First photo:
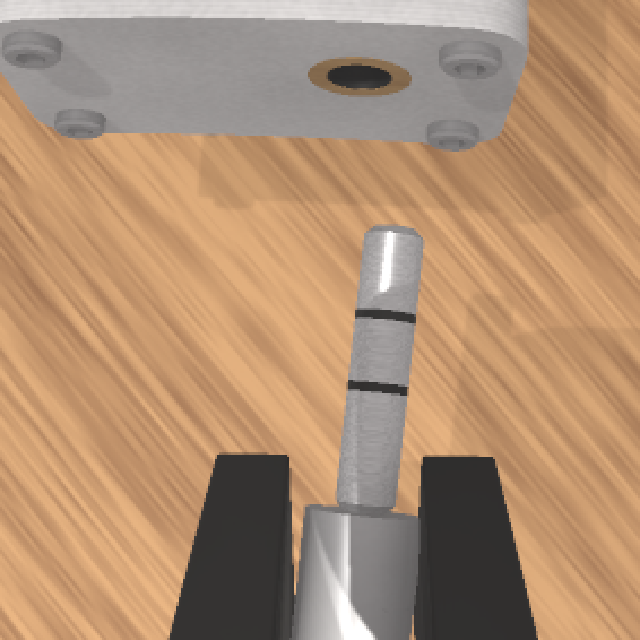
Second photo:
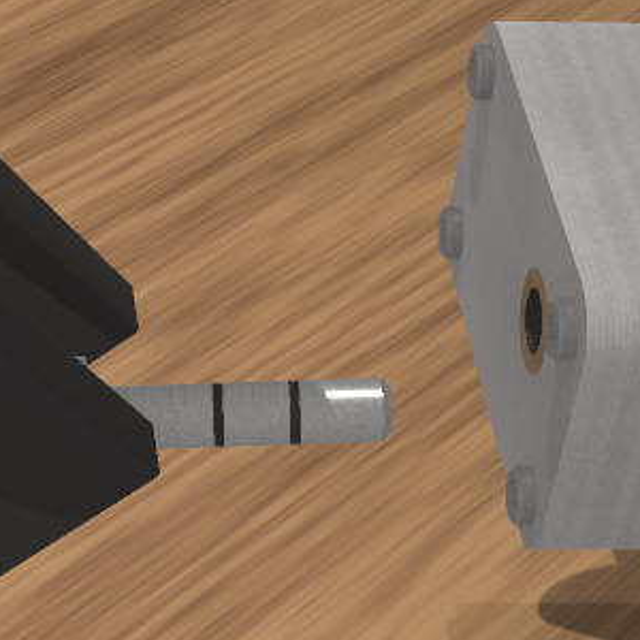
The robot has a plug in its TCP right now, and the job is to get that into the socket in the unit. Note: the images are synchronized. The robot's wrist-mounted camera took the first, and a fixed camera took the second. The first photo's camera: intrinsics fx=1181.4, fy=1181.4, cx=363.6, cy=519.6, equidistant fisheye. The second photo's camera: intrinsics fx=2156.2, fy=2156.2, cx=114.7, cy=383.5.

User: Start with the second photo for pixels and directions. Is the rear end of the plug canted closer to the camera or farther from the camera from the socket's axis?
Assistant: farther
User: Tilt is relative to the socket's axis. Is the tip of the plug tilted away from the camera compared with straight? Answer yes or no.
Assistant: no
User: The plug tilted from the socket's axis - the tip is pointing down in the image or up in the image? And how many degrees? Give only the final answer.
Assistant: 2° up
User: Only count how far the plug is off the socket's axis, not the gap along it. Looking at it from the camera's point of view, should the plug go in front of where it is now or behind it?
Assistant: front
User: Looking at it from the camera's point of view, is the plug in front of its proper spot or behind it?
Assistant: behind
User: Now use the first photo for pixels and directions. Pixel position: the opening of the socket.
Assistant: (359, 77)
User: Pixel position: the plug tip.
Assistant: (395, 228)
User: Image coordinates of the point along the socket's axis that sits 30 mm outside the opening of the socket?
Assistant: (343, 366)
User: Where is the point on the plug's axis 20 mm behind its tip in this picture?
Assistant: (374, 417)
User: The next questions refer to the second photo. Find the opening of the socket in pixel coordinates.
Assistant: (533, 320)
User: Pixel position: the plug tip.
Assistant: (390, 409)
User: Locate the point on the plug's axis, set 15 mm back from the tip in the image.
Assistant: (238, 414)
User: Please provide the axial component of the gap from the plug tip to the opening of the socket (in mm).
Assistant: 14
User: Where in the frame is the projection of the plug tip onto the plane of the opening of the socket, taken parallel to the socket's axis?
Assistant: (528, 409)
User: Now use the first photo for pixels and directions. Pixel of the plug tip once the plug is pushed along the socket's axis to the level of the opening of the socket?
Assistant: (400, 106)
